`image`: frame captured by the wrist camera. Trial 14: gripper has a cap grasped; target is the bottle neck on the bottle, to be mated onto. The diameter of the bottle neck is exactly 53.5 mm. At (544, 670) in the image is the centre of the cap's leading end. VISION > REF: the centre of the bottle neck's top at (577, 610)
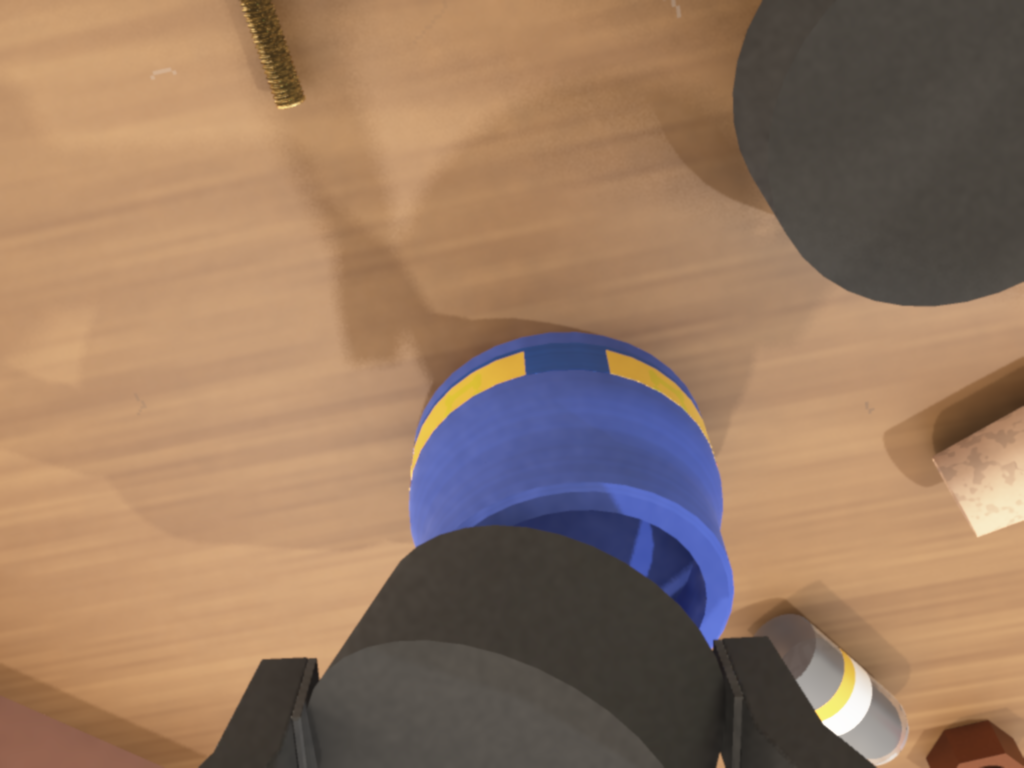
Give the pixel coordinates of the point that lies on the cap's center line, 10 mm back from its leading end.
(524, 718)
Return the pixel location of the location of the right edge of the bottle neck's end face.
(728, 596)
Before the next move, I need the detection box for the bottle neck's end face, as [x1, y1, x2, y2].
[425, 492, 728, 710]
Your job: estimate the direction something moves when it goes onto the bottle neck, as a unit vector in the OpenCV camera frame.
[-0.03, -0.55, 0.84]
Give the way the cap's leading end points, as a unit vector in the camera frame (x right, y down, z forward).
[0.34, -0.50, 0.80]
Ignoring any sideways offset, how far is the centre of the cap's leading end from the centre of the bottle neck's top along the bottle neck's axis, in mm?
13 mm
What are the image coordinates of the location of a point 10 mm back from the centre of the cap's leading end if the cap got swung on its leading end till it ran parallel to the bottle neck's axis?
(548, 722)
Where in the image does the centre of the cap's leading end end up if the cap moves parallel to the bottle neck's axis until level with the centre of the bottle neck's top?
(540, 612)
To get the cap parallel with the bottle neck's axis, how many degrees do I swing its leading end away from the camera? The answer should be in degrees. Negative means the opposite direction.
-3
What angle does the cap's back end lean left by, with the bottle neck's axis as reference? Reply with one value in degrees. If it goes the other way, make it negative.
21
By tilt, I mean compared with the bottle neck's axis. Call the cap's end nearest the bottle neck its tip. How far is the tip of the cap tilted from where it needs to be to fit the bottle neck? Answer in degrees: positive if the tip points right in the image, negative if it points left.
+21°
